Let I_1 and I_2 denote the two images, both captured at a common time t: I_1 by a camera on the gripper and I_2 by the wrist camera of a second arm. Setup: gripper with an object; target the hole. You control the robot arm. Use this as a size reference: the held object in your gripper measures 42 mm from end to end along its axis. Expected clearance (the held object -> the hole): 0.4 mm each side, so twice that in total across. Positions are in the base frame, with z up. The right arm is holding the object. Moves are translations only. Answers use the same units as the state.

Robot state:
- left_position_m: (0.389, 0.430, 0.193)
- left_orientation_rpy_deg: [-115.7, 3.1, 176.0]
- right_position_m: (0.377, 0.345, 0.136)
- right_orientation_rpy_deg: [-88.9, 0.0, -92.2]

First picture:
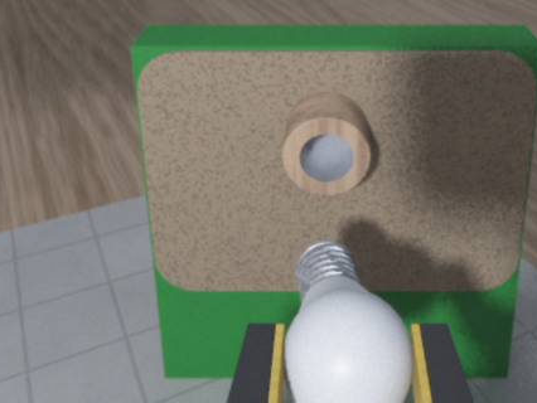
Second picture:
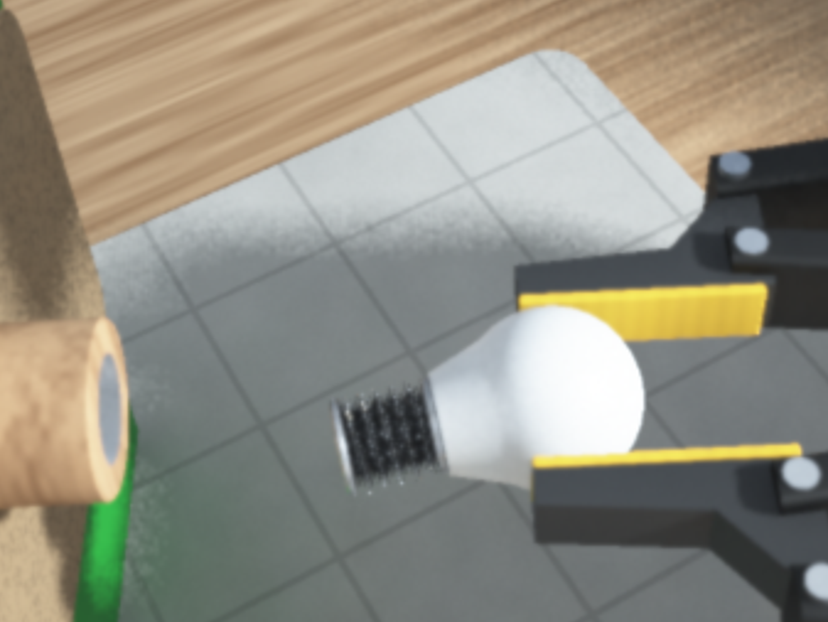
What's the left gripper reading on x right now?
0.389 m
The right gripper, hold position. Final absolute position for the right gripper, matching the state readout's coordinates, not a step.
(0.377, 0.345, 0.136)
